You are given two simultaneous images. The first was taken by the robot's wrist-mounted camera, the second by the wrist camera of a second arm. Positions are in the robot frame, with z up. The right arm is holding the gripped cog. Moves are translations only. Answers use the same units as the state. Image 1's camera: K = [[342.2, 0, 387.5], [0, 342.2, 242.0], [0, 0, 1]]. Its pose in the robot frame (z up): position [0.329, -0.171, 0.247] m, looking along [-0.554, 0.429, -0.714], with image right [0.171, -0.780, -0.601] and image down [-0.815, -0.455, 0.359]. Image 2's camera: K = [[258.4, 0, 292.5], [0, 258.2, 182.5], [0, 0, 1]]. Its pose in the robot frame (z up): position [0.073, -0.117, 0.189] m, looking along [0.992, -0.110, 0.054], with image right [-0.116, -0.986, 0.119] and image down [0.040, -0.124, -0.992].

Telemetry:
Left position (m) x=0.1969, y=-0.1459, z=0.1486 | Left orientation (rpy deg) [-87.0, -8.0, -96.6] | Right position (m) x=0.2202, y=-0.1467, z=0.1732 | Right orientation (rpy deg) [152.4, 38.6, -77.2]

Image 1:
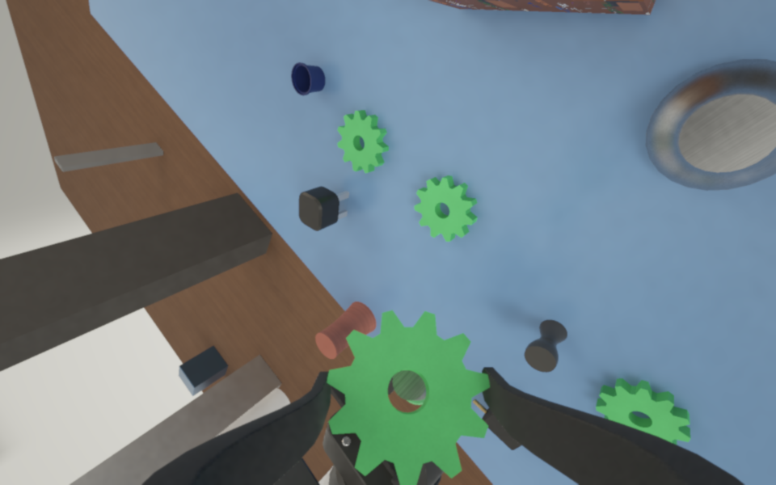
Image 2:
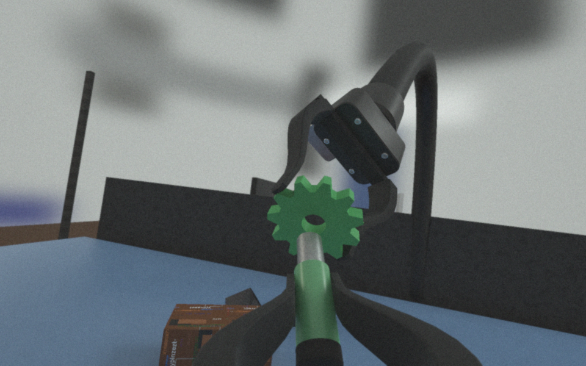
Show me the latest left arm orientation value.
[-87.0, -8.0, -96.6]
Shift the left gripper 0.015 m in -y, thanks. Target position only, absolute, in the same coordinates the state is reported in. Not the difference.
x=0.1969, y=-0.1609, z=0.1486
